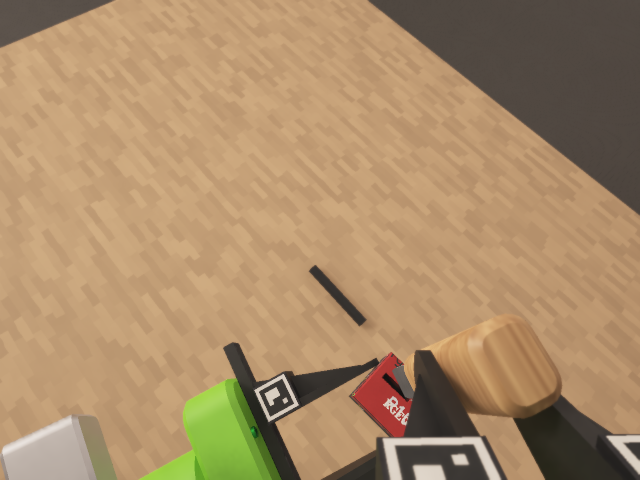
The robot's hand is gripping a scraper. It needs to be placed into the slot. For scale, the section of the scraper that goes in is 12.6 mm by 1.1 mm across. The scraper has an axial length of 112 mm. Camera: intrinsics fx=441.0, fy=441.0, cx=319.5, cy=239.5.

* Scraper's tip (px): (398, 383)
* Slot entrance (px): (396, 387)
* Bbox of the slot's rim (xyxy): [382, 372, 411, 402]
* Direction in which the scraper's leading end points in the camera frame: [-0.02, 0.34, 0.94]
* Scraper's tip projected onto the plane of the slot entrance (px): (398, 383)
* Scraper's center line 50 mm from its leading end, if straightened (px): (423, 377)
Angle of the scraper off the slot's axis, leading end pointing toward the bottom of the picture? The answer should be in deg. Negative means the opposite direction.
0
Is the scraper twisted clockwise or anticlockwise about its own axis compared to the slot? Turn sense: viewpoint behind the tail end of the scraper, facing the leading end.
Clockwise
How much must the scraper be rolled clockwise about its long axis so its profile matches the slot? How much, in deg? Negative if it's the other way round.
-21
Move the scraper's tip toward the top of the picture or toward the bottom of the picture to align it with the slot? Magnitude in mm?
Down, 2 mm
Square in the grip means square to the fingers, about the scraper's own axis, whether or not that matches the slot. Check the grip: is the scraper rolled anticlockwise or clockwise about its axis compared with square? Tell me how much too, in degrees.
Anticlockwise, 24°
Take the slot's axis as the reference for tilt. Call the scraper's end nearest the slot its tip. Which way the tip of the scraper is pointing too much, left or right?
It points too much to the left.
